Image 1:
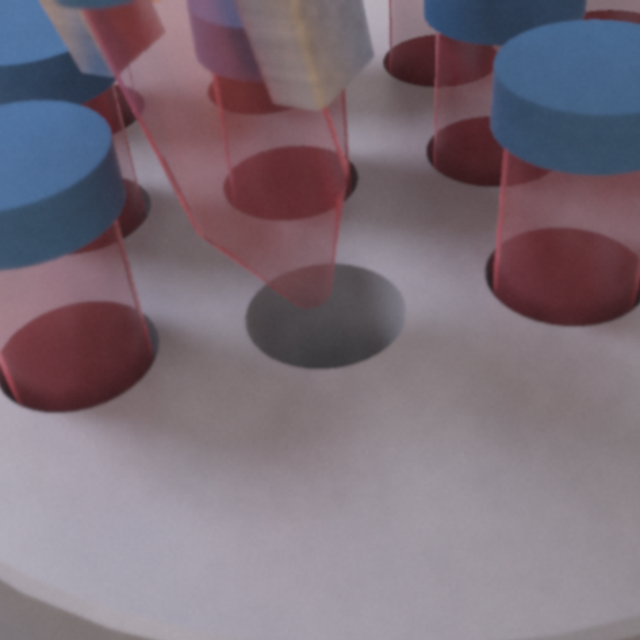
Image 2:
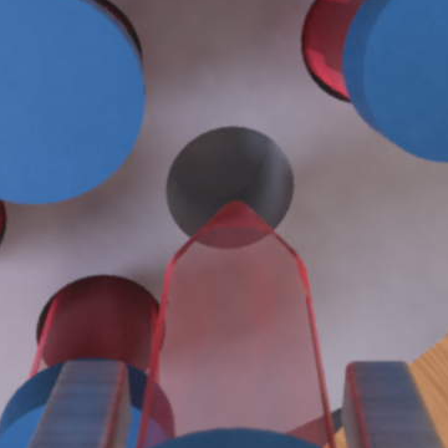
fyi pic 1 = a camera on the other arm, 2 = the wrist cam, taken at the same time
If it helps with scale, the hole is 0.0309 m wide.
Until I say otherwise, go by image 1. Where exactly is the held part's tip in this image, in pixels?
(312, 295)

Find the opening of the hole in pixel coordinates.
(325, 313)

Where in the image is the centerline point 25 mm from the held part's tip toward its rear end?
(266, 188)

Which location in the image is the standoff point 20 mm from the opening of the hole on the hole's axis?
(317, 226)

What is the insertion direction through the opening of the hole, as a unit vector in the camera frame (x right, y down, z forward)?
[0.08, 0.70, 0.71]

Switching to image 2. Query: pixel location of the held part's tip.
(236, 213)

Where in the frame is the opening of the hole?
(230, 189)

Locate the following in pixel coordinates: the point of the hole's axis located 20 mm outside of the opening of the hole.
(244, 223)

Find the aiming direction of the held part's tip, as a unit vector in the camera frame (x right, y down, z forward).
[0.00, -0.38, 0.92]

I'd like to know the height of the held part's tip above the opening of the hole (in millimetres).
6.9

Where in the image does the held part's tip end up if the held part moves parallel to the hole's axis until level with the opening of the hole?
(232, 202)

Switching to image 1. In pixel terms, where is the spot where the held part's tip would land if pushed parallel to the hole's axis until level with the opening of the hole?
(315, 323)

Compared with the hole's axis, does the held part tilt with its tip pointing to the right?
Yes

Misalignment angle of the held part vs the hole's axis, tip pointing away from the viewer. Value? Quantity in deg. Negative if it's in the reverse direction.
+2.6

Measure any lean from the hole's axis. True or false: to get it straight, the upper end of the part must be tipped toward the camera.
False

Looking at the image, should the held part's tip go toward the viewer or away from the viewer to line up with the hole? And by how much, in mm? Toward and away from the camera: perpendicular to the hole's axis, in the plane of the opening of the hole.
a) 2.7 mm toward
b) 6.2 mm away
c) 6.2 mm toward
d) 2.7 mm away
d

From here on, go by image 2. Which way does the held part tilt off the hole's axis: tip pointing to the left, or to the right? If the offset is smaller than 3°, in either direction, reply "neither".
Right

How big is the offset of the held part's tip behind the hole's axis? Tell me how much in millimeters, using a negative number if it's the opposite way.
+3.3

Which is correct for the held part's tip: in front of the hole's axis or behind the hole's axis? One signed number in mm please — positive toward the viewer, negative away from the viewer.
-3.3
